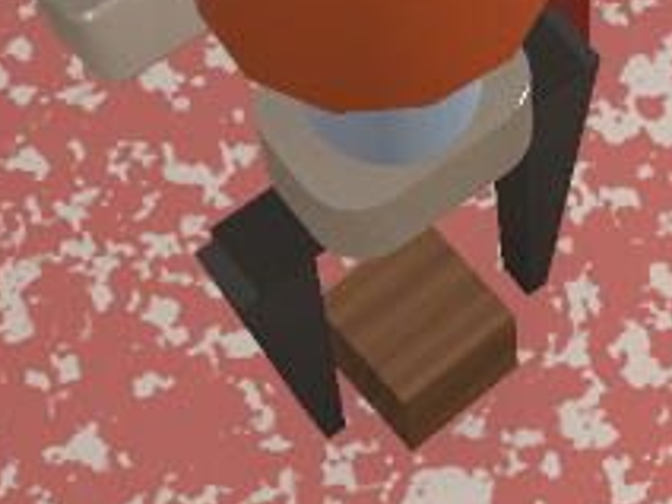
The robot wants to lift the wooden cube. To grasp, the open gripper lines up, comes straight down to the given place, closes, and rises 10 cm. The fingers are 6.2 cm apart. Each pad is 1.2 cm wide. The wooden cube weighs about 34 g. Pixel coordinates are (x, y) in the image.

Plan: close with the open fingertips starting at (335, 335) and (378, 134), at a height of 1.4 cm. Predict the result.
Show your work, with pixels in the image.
Way in: a finger hits the wooden cube at (342, 322).
Answer: A finger hits the wooden cube on the way in.
